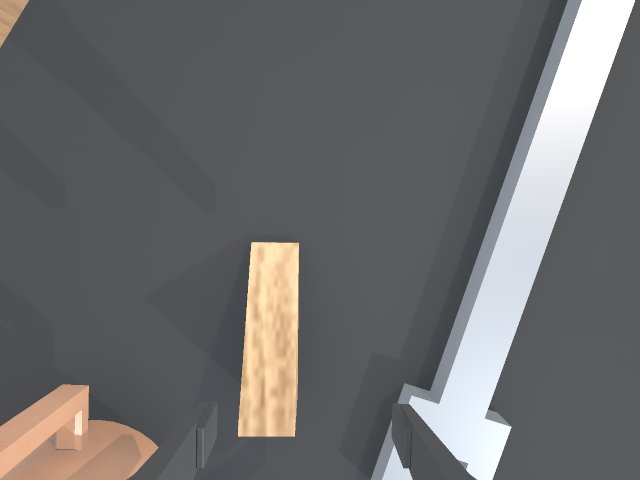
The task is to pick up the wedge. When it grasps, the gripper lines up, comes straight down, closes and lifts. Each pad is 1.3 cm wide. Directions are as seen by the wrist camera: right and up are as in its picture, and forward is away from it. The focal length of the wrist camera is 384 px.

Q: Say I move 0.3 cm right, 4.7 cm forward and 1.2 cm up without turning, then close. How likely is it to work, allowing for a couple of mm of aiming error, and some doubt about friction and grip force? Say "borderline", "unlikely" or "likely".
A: borderline
